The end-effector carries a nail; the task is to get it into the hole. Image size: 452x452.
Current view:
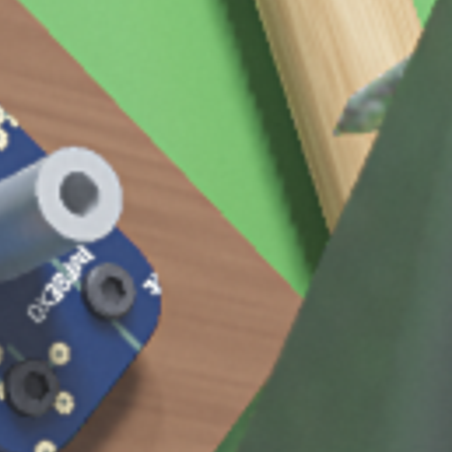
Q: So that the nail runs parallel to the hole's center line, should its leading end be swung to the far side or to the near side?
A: near side
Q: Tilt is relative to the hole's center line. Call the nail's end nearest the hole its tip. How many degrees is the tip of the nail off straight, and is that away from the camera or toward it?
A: 6°, away from the camera
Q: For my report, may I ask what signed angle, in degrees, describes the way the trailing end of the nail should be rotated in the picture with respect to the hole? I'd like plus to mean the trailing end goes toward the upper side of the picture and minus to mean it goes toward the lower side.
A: -5°
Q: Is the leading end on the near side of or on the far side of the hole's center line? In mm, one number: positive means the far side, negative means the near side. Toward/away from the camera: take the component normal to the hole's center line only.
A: 7.1
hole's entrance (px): x=79, y=193
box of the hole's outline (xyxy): [59, 171, 100, 216]
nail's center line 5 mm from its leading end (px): x=367, y=110
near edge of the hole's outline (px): x=61, y=202
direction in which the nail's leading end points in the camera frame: [-0.50, 0.34, 0.79]
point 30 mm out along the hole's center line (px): x=301, y=81
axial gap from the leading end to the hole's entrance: 22.0 mm
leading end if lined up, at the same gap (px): x=237, y=114
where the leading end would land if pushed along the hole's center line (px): x=174, y=209
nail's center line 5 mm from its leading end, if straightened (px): x=375, y=114
